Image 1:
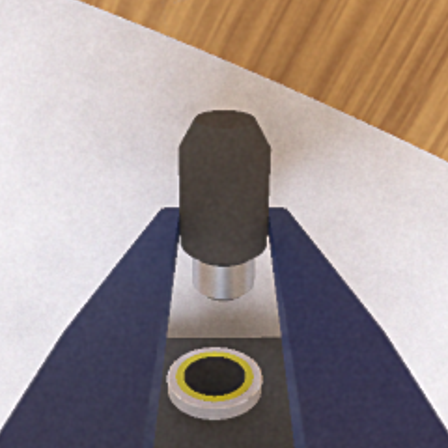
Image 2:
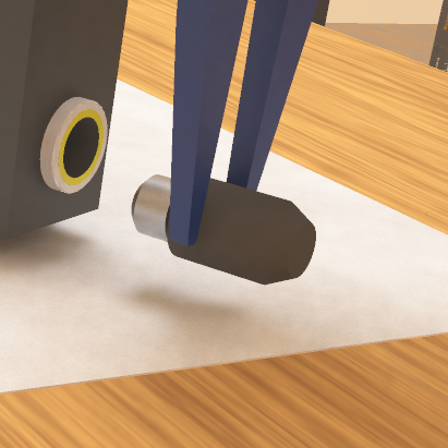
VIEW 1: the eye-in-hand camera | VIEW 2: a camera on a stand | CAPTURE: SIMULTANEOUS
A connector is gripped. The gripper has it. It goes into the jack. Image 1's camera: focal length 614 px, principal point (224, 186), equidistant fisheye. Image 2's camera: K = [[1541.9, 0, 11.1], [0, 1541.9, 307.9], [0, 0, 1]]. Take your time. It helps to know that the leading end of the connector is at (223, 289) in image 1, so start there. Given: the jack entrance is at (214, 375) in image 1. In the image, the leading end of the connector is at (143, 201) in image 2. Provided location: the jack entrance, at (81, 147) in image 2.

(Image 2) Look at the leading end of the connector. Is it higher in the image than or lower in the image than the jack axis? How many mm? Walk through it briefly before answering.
Tip at (143, 201), jack at (81, 147)
Gap along the axis ≈ 22.2 mm
Pushed straight in, it lands at (72, 179)
Its miss has a component of 32.8 px down in the image
Scale that way ≈ 3.82 px/mm
Offset = 32.8 / 3.82 = 8.6 mm
=> 8.6 mm lower
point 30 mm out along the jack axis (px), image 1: (214, 280)
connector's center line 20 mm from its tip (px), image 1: (224, 220)
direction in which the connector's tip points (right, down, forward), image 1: [-0.01, 0.91, 0.41]
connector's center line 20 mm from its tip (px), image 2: (210, 222)
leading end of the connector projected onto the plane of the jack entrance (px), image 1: (223, 356)
